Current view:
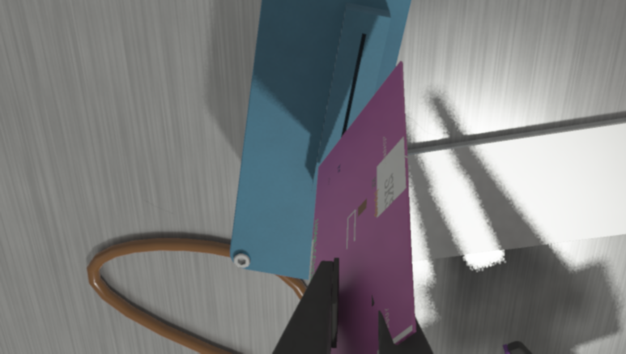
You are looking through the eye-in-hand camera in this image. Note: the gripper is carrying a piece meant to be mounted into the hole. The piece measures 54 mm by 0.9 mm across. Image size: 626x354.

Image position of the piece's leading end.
[356, 118]

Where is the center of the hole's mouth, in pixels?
[348, 111]

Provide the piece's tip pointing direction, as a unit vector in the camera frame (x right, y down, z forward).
[0.04, -0.73, 0.68]

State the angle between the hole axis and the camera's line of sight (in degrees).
22 degrees

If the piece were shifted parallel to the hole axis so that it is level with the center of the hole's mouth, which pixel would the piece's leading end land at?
[357, 107]

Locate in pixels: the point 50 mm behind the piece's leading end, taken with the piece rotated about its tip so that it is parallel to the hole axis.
[355, 196]

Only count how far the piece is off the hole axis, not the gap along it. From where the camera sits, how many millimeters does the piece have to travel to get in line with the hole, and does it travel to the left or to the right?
2.9 mm, to the left

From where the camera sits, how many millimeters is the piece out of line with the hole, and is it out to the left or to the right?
2.9 mm, to the right

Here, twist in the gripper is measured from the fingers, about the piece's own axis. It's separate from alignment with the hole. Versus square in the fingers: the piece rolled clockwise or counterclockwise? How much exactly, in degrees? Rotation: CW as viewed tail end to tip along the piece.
Clockwise, 28 degrees

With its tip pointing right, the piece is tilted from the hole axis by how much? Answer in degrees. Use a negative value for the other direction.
0

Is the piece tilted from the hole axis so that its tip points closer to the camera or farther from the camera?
Closer

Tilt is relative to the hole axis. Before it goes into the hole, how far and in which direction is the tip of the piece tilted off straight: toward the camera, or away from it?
21° toward the camera

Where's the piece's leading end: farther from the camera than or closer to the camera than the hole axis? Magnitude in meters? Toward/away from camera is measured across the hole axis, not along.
Closer, 0.0017 m

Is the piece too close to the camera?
Yes.

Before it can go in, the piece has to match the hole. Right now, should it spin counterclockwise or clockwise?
counterclockwise

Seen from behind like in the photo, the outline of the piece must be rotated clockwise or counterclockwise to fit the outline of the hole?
counterclockwise
